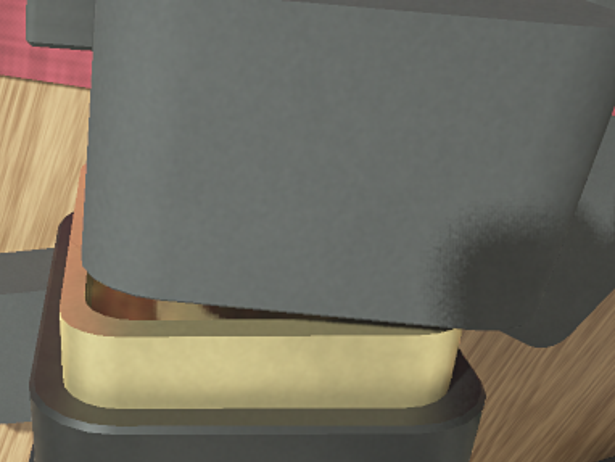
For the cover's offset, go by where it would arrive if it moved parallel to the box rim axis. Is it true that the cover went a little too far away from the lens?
Yes

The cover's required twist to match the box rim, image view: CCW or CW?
CCW

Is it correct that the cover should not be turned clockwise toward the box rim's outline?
Yes

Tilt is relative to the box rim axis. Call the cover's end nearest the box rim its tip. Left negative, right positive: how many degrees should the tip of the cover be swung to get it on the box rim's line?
5°

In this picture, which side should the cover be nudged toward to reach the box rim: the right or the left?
It should be nudged toward the left.

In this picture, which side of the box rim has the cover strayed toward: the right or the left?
It has strayed toward the right.
